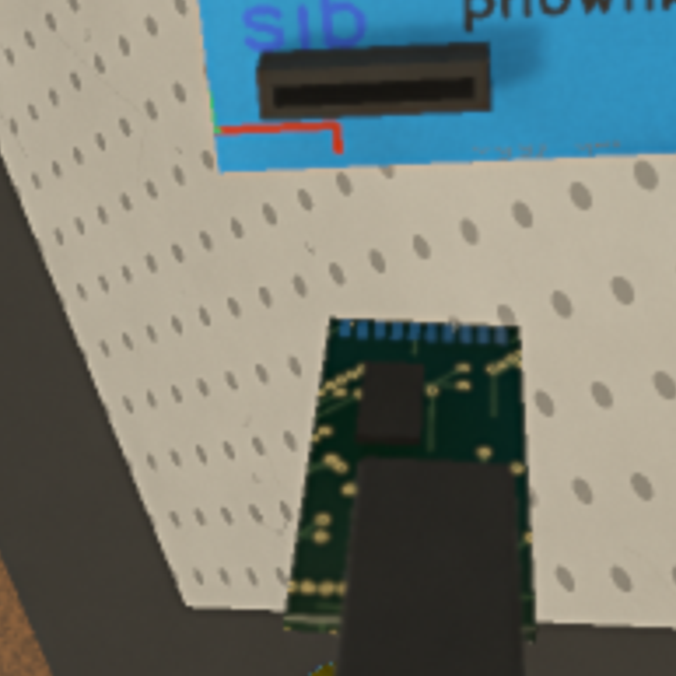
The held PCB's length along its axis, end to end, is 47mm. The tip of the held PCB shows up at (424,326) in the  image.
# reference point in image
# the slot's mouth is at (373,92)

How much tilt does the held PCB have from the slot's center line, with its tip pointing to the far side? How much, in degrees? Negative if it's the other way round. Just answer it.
0
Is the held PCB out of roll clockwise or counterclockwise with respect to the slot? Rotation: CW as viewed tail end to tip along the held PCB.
Clockwise
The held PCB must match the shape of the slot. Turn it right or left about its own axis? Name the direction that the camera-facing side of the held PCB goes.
Left
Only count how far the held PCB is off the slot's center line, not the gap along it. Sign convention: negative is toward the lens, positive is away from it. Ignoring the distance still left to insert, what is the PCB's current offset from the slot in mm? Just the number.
26
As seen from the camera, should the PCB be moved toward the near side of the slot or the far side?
near
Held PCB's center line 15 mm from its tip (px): (420,405)
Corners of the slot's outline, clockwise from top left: (272,86), (474,77), (475,99), (274,108)
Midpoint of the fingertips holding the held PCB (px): (432,547)
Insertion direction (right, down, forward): [0.01, -0.34, 0.94]
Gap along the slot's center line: 8 mm
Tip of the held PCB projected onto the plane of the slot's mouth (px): (426,290)
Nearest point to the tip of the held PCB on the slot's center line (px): (369,122)
